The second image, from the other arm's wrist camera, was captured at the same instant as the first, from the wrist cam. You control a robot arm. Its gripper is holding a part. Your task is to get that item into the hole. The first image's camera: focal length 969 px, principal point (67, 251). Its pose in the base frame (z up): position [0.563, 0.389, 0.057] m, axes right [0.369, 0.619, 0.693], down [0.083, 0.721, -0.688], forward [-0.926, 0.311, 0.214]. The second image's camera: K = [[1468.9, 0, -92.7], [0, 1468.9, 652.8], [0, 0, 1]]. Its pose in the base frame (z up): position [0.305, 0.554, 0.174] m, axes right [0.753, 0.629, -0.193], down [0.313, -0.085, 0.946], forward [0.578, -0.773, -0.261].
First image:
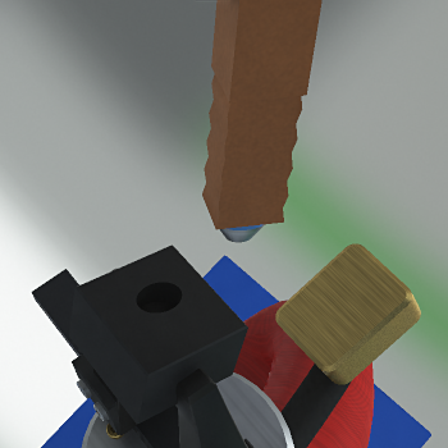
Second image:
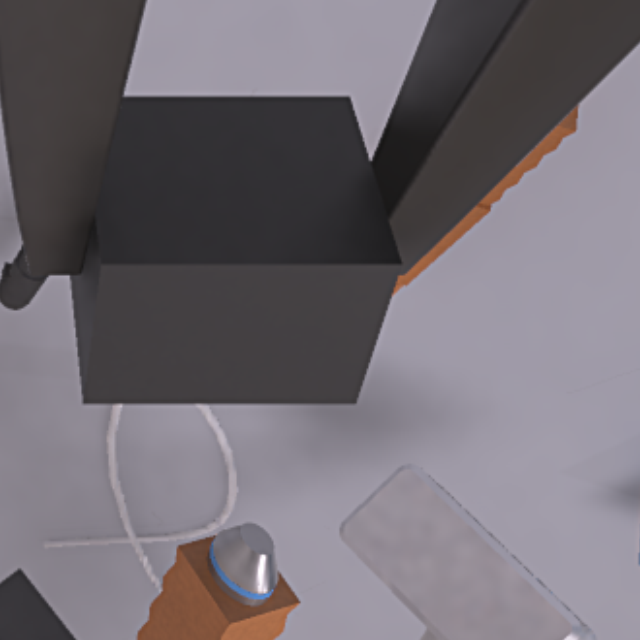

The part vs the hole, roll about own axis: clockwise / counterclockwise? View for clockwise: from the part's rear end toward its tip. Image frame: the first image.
clockwise
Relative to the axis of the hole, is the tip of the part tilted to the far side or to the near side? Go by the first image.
near side
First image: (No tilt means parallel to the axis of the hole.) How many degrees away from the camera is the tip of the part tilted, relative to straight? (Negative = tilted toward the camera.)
-5°
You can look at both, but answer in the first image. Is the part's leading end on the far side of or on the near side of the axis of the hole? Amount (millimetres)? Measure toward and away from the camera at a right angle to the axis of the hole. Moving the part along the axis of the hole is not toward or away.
4.5 mm to the near side
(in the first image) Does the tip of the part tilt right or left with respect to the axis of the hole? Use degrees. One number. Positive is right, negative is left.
7
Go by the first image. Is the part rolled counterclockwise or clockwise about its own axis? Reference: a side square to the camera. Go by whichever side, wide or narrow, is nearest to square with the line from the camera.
counterclockwise
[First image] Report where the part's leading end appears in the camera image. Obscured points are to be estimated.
(238, 236)
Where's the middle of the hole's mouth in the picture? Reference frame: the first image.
(159, 297)
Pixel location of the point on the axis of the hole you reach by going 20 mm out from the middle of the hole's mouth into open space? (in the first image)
(175, 226)
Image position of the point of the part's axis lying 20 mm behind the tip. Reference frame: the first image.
(250, 138)
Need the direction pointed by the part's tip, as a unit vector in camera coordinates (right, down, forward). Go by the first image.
[0.02, 0.75, 0.66]
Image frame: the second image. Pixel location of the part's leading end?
(257, 538)
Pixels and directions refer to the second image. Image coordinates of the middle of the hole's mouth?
(183, 326)
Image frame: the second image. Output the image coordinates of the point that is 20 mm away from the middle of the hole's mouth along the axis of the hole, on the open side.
(155, 473)
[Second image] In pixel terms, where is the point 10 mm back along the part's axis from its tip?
(227, 595)
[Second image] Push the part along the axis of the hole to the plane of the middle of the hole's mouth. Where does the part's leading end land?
(310, 355)
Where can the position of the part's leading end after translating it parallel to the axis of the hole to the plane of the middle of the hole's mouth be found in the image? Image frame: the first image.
(211, 329)
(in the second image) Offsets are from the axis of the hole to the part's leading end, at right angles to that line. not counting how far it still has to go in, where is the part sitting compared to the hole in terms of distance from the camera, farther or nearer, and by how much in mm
nearer, 0.7 mm
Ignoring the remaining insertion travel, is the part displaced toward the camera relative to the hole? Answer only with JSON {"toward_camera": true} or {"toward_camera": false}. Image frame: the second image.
{"toward_camera": true}
